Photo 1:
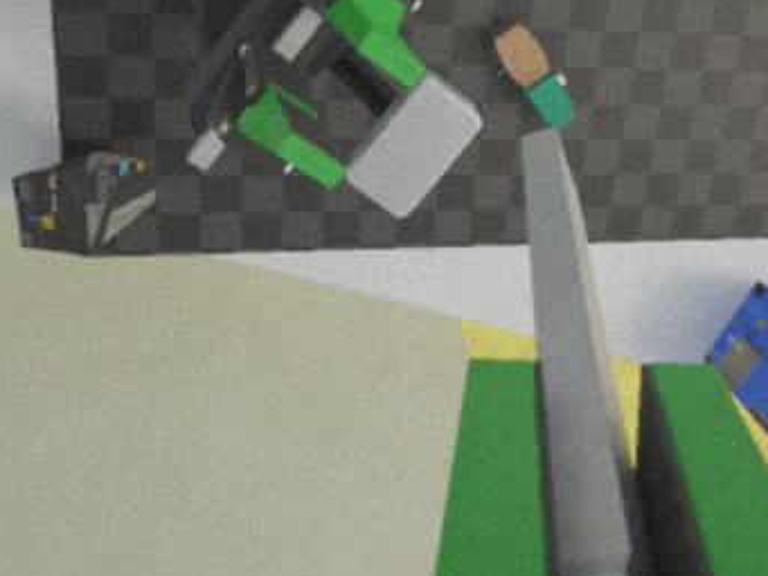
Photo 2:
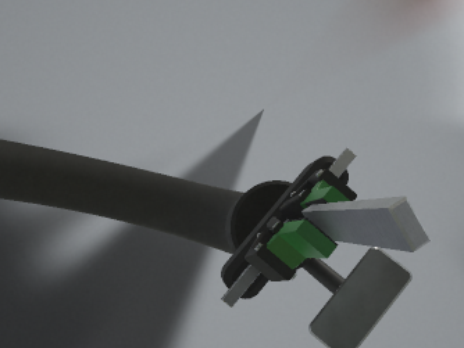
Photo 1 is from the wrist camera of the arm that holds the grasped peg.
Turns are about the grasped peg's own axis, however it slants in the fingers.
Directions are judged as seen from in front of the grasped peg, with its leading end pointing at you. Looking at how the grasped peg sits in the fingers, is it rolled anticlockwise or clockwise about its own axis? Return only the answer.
Clockwise
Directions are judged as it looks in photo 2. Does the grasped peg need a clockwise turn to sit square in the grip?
No
